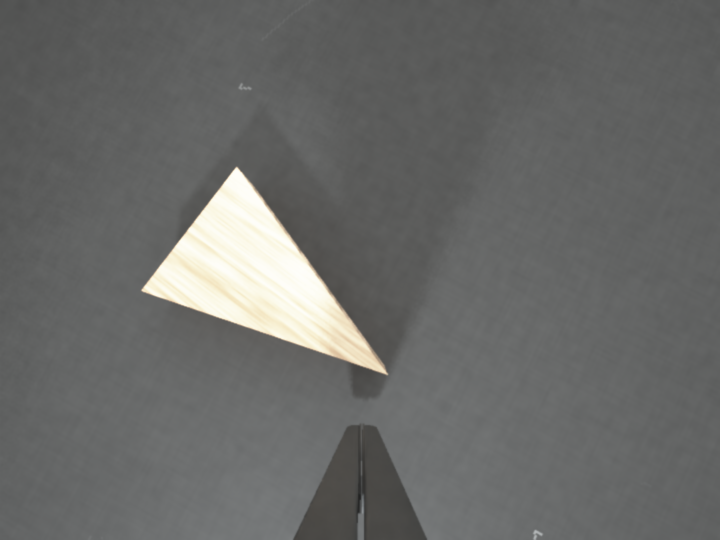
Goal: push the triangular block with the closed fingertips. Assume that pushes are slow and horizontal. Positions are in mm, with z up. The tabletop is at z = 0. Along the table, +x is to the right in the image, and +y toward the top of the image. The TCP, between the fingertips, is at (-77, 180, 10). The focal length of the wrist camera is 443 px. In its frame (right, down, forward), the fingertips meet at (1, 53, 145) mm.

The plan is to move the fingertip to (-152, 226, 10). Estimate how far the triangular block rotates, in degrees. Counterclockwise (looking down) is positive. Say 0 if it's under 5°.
0

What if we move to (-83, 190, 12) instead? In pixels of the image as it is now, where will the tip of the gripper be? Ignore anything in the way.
(342, 404)

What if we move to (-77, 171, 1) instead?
(362, 453)
